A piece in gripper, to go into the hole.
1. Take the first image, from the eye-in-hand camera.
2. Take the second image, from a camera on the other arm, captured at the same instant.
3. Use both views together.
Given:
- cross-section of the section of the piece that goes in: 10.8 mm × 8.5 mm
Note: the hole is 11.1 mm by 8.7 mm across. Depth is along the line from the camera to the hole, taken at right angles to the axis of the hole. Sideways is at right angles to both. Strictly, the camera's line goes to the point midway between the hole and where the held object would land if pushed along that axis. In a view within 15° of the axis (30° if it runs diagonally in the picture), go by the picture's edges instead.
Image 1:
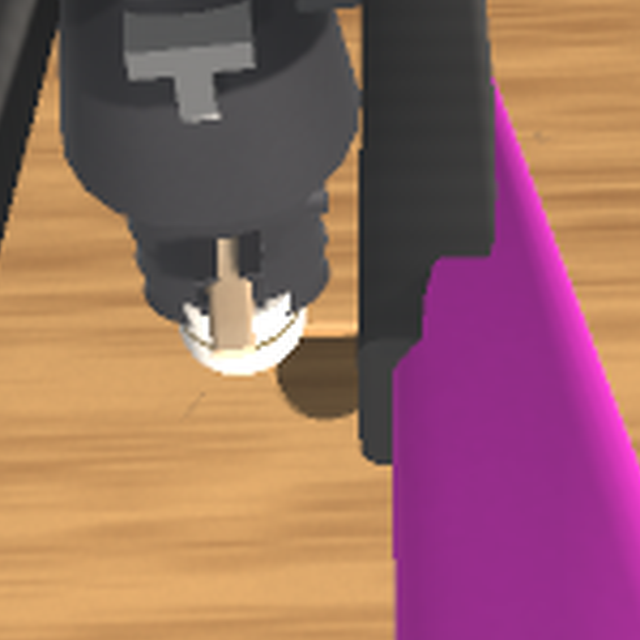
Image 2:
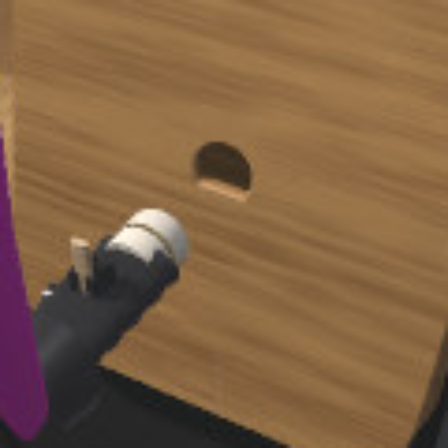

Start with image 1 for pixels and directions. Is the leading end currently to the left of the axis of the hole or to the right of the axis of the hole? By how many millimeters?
left, 6.3 mm

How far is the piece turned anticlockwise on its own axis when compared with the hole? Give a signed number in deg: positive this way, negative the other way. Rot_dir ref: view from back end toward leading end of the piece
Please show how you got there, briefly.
Across its leading end, its midline runs from (182, 324) to (302, 311)
Matched to the hole, that would run from (183, 318) to (302, 317)
So it's rolled about 6° anticlockwise
So: 6

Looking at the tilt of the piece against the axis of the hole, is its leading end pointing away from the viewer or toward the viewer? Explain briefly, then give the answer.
Leading end at (242, 317)
30 mm back along its center line: (212, 120)
If it were straight, that would be at (189, 175)
The difference has a component of 46.5 px away from the viewer
At about 12.57 px/mm, that's 46.5 / 12.57 = 3.7 mm
Its back end leans asin(3.7 / 30) = 7° that way, so its leading end points toward the viewer
So: toward

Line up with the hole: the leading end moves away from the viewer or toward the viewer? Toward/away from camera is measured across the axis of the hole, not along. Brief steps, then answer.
Image 1: leading end at (242, 317), hole at (327, 359)
Image 2: leading end at (162, 236), hole at (222, 174)
Let g be the gap along the axis, d the offset away from image 1's camera, and s the offset to the right in image 1
s ≈ -6.3 mm
In image 1 it looks 5.3 mm out along the axis: 0.32 g + 0.95 d + 0.05 s = 5.3
In image 2 it looks 13.1 mm out along the axis: 0.64 g + 0.47 d + 0.61 s = 13.1
Solving: g = 29.4 mm, d = -4.0 mm
So: away
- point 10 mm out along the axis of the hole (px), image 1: (318, 326)
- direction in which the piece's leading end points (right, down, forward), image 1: [0.00, 0.66, 0.76]
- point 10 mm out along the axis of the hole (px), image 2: (193, 200)
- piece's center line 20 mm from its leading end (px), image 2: (89, 311)
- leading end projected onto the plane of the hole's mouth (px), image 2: (250, 153)
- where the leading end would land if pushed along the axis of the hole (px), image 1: (279, 417)
